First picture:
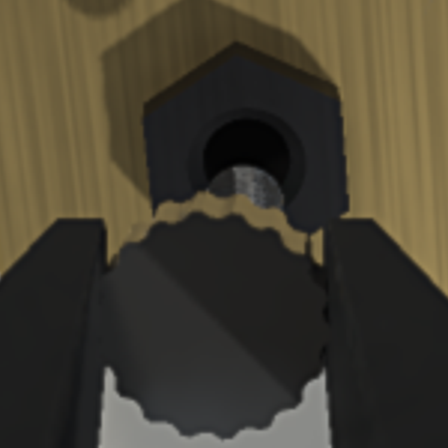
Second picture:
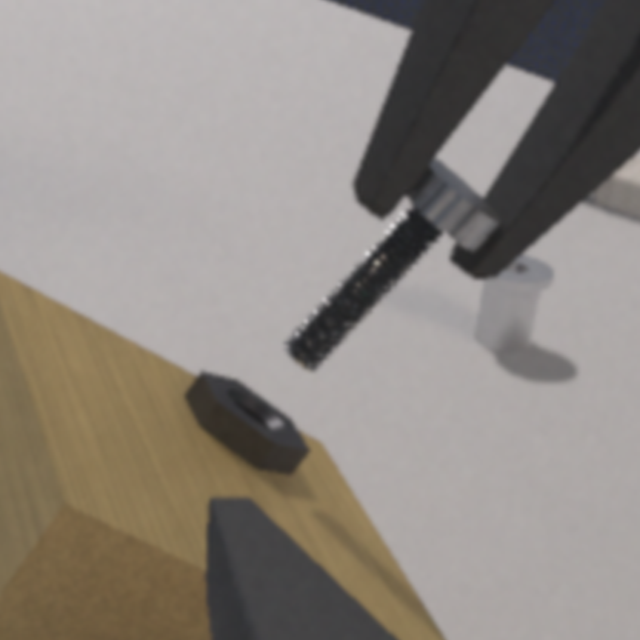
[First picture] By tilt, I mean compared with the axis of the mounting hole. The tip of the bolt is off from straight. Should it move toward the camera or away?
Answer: toward
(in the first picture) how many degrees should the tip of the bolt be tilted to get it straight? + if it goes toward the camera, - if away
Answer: +6°
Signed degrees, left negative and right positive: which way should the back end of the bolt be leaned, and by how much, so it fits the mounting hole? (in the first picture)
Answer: +4°
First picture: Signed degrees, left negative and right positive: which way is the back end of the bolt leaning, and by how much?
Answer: -4°
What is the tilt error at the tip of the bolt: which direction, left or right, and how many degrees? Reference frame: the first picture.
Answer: Right, 4°
